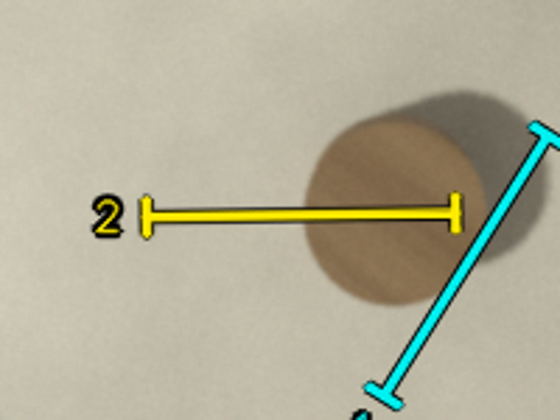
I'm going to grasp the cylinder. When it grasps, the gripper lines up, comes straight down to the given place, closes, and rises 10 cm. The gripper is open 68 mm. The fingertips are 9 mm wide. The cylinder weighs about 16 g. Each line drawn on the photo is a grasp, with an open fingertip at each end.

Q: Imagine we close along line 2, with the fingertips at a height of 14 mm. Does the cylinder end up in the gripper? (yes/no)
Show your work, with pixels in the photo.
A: Open fingertips: [146, 217] and [455, 213]
Way in: a finger hits the cylinder at [462, 193].
Answer: no
